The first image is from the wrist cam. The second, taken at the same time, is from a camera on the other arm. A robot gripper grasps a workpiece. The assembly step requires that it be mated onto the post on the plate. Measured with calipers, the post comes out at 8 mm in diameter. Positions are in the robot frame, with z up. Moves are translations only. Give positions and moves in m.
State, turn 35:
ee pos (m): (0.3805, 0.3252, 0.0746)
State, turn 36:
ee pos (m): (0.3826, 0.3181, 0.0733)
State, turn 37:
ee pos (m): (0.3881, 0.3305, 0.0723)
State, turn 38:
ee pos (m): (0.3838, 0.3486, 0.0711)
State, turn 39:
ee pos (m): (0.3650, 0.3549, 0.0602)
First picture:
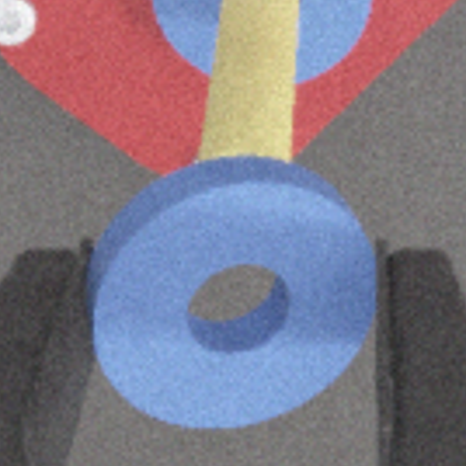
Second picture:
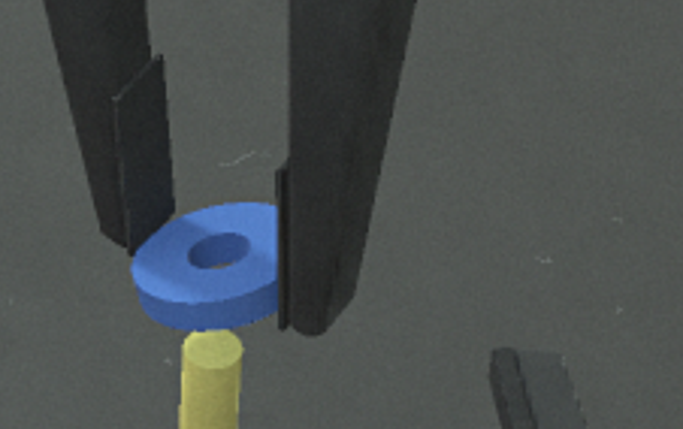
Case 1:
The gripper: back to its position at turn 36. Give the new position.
(0.3826, 0.3181, 0.0733)
